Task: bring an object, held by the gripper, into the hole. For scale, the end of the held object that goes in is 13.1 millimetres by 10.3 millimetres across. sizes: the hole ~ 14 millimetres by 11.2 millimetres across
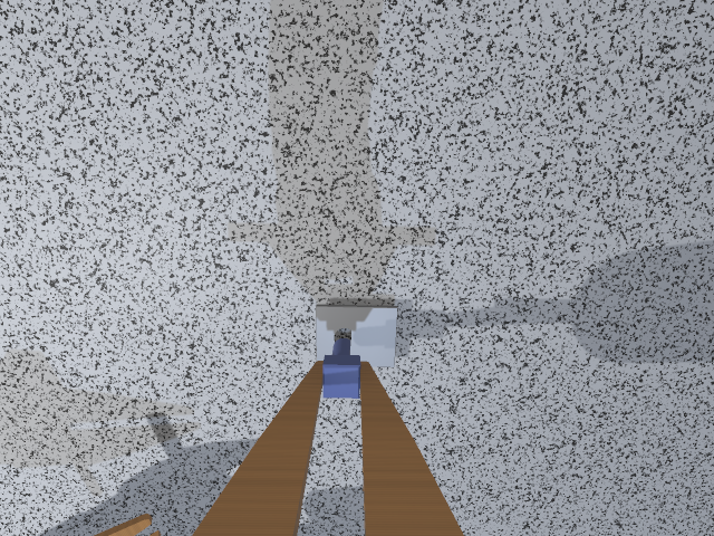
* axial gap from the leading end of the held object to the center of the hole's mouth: 12.7 mm
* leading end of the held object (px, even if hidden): (344, 347)
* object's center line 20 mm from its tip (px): (342, 365)
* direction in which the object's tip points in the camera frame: [-0.01, -0.22, 0.98]
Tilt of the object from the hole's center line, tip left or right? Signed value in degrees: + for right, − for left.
0.0
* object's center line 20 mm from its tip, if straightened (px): (342, 365)
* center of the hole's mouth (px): (344, 338)
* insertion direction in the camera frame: [-0.01, -0.22, 0.98]
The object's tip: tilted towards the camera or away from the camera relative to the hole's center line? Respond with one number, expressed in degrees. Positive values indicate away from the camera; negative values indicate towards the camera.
0.0
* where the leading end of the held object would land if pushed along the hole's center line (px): (344, 338)
